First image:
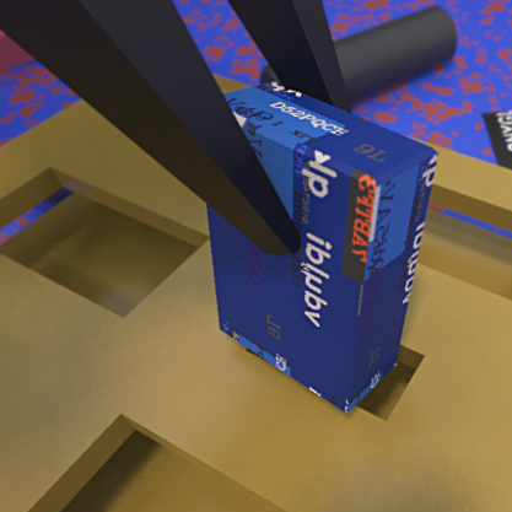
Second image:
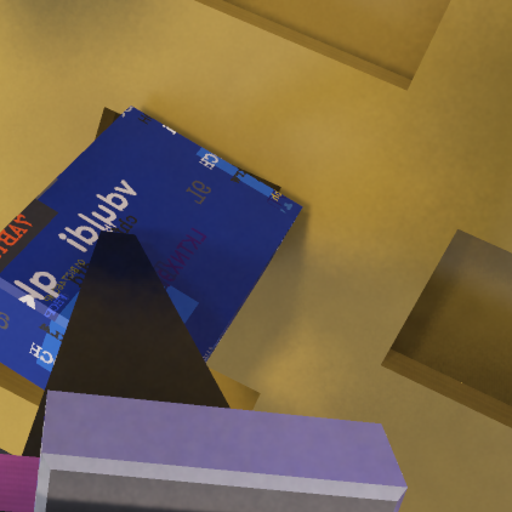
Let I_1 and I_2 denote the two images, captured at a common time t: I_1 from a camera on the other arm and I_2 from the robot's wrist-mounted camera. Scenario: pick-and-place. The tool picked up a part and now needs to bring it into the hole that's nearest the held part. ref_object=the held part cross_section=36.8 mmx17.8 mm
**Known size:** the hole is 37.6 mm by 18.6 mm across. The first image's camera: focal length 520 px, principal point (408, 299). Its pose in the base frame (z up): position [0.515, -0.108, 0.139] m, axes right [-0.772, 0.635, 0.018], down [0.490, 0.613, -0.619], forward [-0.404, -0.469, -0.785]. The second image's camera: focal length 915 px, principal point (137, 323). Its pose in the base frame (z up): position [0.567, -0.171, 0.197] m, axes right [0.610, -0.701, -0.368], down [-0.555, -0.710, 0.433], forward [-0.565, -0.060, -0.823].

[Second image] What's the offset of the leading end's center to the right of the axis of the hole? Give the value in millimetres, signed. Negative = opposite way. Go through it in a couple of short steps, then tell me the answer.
Leading end at (201, 187), hole at (176, 188)
Gap along the axis ≈ 2.1 mm
Pushed straight in, it lands at (205, 184)
Its miss has a component of 29.0 px to the right
Scale that way ≈ 4.93 px/mm
Offset = 29.0 / 4.93 = 5.9 mm
=> +5.9

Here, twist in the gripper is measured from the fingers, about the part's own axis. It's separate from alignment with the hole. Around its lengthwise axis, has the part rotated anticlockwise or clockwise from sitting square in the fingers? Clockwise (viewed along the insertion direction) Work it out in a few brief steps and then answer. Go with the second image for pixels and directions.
Across its leading end, its midline runs from (124, 141) to (280, 234)
Square in the fingers, that would run from (120, 162) to (287, 215)
So it's rolled about 16° clockwise
=> clockwise

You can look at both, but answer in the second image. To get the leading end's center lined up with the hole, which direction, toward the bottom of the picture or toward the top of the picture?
down

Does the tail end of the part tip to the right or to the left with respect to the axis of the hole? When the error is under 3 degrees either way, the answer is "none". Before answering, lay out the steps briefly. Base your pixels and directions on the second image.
Leading end at (201, 187)
20 mm back along its center line: (155, 244)
If it were straight, that would be at (165, 223)
The difference has a component of 10.8 px to the left
At about 5.44 px/mm, that's 10.8 / 5.44 = 2.0 mm
Its tail end leans asin(2.0 / 20) = 6° that way, so its leading end points to the right
=> left

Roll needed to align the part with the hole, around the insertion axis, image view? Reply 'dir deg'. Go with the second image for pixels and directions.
ccw 6

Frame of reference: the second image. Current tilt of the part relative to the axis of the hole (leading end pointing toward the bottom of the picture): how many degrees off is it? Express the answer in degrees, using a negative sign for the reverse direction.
-13

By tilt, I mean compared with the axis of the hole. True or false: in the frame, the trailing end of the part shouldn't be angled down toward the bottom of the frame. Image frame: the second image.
True
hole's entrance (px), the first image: (335, 353)
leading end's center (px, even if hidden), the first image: (307, 350)
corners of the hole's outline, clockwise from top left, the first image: (292, 295), (425, 355), (386, 421), (245, 350)
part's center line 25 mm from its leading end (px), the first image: (311, 262)
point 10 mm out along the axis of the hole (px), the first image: (331, 328)
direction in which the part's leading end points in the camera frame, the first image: [-0.15, 0.76, 0.63]
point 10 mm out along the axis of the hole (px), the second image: (158, 205)
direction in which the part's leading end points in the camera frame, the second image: [0.45, -0.60, 0.66]
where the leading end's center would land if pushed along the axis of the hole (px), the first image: (308, 355)

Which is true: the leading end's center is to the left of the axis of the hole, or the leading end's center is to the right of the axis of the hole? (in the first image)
left
